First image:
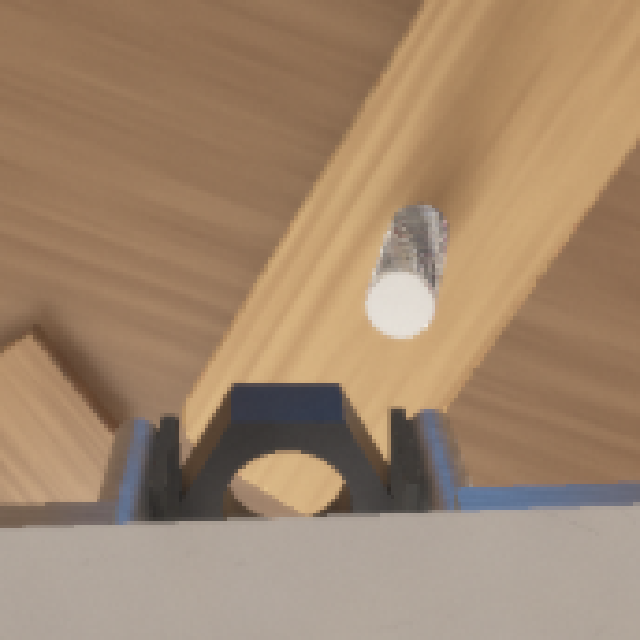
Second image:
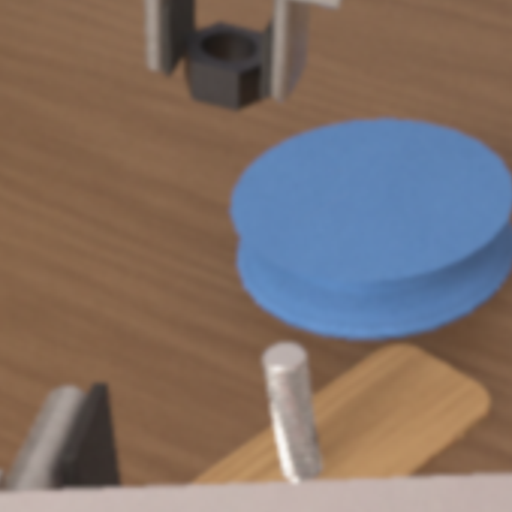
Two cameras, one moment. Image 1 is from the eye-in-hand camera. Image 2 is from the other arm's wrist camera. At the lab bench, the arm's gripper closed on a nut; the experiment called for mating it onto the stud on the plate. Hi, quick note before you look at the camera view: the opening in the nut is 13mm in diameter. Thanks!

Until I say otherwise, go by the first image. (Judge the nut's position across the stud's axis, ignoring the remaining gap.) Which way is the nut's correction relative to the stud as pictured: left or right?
Right

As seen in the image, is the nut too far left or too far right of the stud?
Too far left

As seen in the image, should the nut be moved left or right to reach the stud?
Right

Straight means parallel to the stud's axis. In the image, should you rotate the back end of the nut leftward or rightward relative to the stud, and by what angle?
Leftward, 10°

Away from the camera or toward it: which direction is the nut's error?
Toward the camera.

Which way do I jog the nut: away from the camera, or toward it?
away
